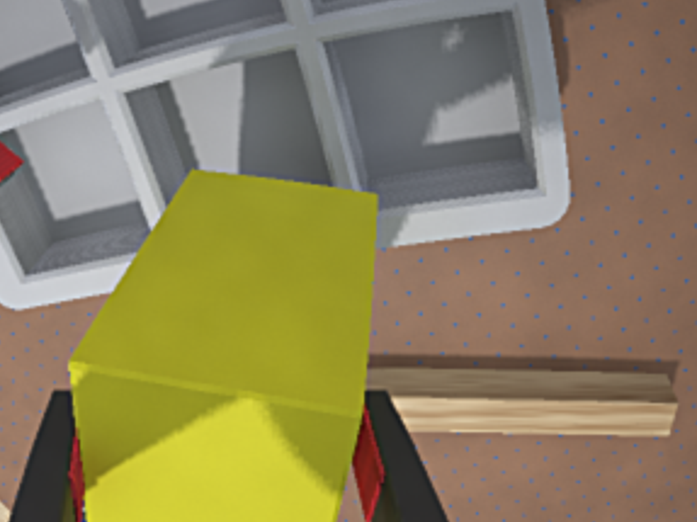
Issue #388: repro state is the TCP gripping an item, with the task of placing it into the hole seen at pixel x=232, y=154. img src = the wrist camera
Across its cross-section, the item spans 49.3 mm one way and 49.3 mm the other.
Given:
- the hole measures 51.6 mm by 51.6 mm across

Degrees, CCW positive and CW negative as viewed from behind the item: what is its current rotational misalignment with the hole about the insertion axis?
-19.6°
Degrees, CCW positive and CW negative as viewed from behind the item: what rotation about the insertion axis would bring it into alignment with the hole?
19.6°
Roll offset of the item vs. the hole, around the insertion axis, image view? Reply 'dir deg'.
cw 19.6
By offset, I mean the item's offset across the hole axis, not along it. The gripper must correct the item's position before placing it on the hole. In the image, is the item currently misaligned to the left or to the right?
To the right
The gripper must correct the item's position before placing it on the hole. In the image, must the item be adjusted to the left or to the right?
To the left
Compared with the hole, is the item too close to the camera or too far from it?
Too far
